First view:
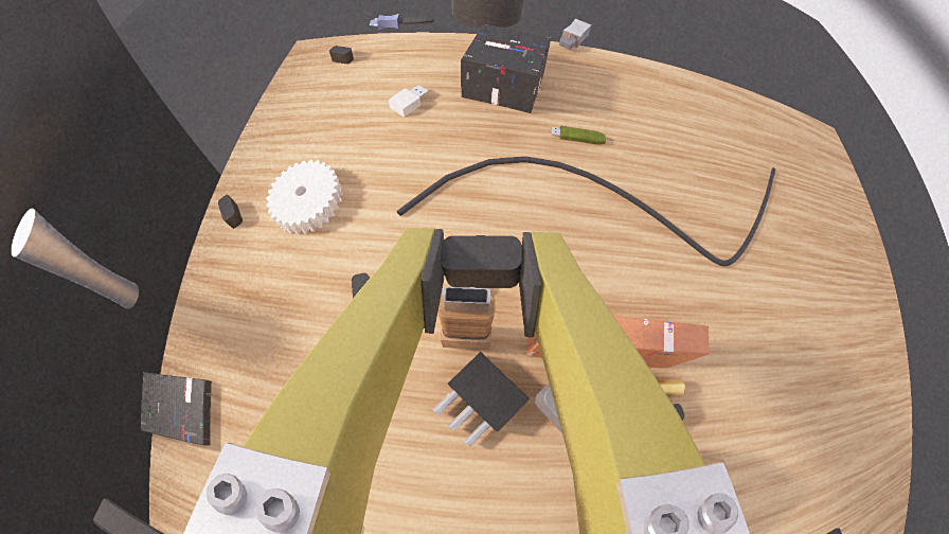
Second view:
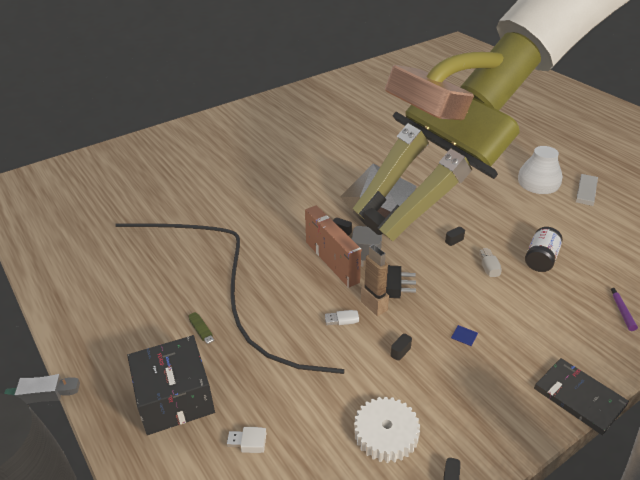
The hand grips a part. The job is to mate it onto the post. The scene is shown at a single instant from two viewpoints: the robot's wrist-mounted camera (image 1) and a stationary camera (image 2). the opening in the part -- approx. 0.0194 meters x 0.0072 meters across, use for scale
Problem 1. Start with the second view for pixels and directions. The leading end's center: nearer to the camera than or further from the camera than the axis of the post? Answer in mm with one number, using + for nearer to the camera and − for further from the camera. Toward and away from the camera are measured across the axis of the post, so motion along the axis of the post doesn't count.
-4.1
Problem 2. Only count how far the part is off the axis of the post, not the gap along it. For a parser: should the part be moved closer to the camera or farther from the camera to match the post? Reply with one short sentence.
It should be moved closer to the camera.
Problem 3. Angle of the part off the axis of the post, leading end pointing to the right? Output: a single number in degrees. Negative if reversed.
-1
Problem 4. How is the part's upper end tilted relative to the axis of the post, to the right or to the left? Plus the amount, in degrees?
1 deg right
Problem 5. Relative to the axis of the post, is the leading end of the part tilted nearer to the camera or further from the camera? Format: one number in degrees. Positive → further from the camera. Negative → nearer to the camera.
7
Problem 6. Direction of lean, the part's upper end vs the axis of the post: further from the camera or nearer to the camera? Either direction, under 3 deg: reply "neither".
Nearer
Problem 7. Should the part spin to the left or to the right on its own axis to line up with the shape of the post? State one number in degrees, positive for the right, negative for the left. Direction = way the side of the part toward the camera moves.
0
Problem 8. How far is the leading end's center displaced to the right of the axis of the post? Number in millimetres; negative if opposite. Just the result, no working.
-3.3
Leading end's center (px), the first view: [483, 272]
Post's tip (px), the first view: [466, 295]
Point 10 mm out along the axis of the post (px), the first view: [466, 286]
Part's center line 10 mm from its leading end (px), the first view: [481, 257]
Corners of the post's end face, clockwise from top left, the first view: [443, 286], [490, 288], [490, 303], [442, 301]
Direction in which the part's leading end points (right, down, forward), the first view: [0.07, 0.45, 0.89]
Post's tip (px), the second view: [377, 250]
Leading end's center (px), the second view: [375, 226]
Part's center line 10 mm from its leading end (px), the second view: [375, 219]
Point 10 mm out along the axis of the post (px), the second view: [377, 241]
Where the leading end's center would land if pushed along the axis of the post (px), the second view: [374, 247]
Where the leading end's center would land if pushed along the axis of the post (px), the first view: [480, 296]
